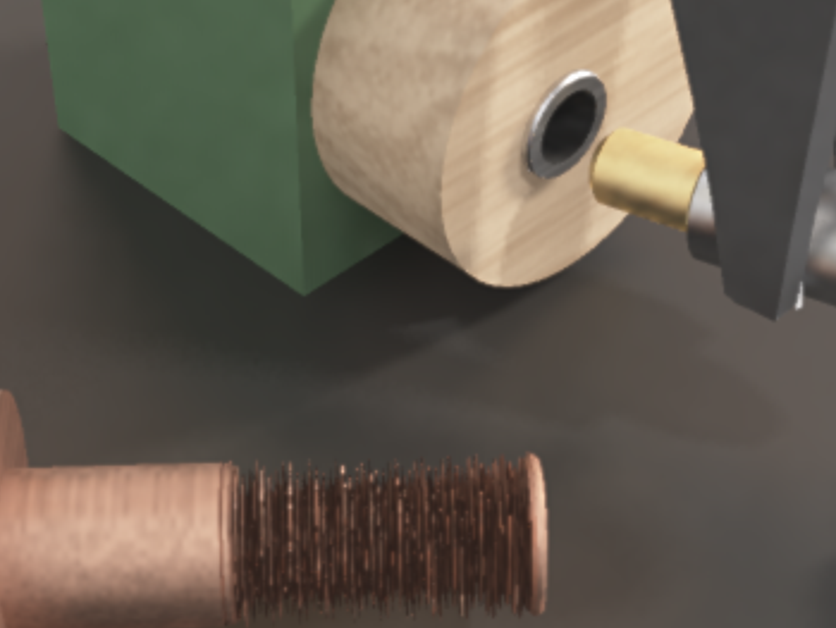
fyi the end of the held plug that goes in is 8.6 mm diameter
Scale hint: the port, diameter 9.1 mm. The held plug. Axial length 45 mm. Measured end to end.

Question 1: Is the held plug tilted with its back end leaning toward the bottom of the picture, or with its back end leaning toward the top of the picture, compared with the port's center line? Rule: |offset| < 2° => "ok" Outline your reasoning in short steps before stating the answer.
Tip at (602, 162)
20 mm back along its center line: (768, 216)
If it were straight, that would be at (746, 246)
The difference has a component of 37.2 px toward the top of the picture
At about 9.68 px/mm, that's 37.2 / 9.68 = 3.8 mm
Its back end leans asin(3.8 / 20) = 11° that way, so its tip points toward the bottom of the picture
=> up

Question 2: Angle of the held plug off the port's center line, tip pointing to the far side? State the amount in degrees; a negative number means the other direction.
-5

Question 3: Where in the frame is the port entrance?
(568, 127)

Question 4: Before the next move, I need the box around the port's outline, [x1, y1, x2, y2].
[540, 89, 596, 164]

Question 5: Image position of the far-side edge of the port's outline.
(586, 137)

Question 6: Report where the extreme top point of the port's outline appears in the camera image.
(589, 91)

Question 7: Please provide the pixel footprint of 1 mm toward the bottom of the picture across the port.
9.2

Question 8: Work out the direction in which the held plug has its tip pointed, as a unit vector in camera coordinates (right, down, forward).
[-0.83, -0.33, 0.45]

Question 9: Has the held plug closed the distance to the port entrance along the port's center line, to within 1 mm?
no

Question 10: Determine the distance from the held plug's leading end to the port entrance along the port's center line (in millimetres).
5.6

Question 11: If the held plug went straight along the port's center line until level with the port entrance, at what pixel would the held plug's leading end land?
(564, 140)
